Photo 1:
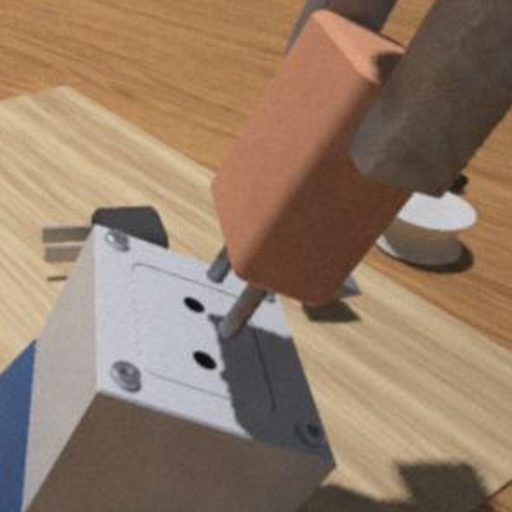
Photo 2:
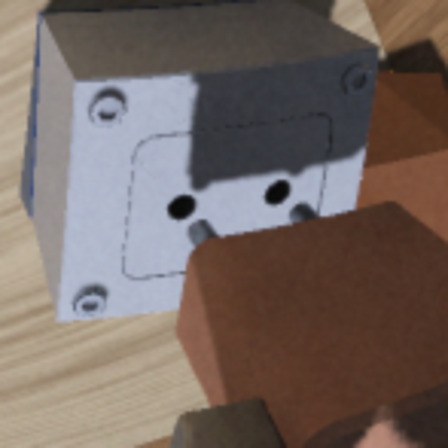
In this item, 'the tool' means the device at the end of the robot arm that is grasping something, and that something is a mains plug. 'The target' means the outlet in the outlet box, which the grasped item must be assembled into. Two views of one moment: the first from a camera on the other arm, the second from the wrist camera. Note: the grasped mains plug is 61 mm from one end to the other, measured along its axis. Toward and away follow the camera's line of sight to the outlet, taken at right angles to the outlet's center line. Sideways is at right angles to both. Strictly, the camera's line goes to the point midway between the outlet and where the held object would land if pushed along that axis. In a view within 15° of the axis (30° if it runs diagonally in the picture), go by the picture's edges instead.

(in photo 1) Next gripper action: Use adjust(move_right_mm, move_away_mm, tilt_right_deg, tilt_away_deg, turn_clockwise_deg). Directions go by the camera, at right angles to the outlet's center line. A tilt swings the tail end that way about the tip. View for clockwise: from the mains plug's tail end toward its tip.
adjust(-0.5, 0.0, 0, 0, 0)
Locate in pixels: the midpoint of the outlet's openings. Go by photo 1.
(199, 331)
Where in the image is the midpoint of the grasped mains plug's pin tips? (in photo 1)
(219, 304)
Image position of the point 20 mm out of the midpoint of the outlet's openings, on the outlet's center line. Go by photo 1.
(243, 264)
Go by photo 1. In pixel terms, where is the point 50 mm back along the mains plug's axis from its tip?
(353, 107)
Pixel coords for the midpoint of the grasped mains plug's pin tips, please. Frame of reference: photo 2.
(249, 220)
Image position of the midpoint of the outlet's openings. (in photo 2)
(231, 200)
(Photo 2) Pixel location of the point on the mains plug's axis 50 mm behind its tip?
(393, 396)
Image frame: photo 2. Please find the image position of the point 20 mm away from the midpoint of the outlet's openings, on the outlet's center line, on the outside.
(273, 255)
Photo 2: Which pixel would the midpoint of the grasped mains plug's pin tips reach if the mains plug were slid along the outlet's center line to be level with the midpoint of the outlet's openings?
(232, 198)
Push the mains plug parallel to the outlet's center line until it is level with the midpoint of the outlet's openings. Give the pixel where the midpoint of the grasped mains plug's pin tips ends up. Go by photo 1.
(201, 332)
